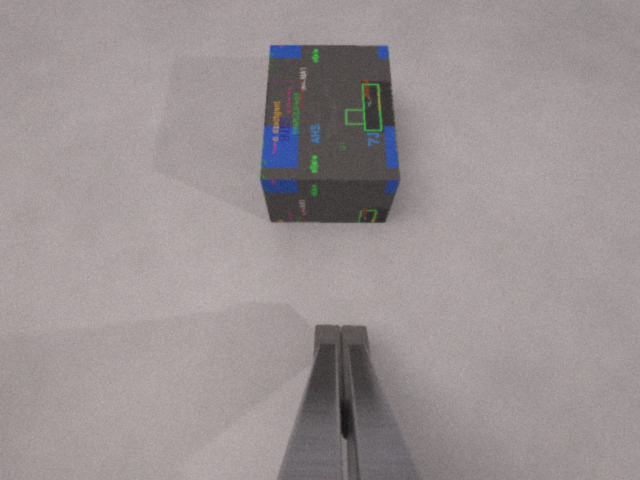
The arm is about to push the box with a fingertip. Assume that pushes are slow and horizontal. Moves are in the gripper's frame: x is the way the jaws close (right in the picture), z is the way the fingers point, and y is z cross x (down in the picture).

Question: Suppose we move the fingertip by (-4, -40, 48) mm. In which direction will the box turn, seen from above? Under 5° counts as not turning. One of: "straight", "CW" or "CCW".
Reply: straight

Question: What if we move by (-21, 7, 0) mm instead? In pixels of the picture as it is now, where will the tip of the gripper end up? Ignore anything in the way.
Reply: (283, 357)
